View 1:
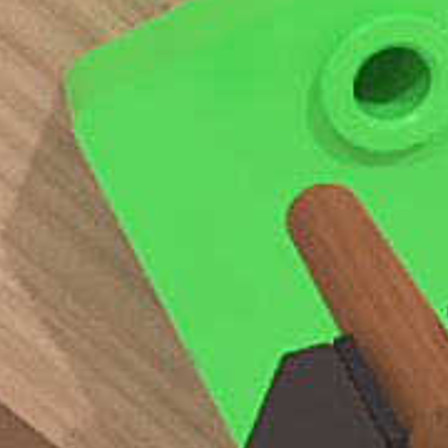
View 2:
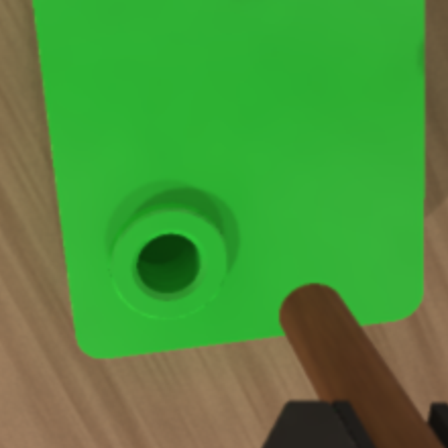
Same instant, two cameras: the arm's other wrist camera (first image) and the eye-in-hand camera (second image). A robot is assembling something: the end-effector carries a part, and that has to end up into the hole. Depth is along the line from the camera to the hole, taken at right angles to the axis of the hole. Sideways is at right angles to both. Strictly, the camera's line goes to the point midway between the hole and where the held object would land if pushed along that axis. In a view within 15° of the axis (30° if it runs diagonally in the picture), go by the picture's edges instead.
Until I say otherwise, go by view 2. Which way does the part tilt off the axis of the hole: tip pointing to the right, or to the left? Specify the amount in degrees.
0 degrees
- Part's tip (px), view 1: (323, 217)
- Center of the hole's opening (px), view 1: (394, 86)
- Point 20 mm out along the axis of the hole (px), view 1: (445, 143)
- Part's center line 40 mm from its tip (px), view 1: (435, 405)
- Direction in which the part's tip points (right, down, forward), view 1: [0.04, -0.44, 0.90]
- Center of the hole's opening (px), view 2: (169, 265)
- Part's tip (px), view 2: (311, 313)
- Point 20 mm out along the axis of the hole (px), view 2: (189, 319)
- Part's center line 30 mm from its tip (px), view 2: (378, 424)
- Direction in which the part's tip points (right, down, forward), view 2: [0.04, -0.44, 0.90]
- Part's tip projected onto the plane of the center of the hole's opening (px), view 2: (273, 250)
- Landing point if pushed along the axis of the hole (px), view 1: (278, 143)
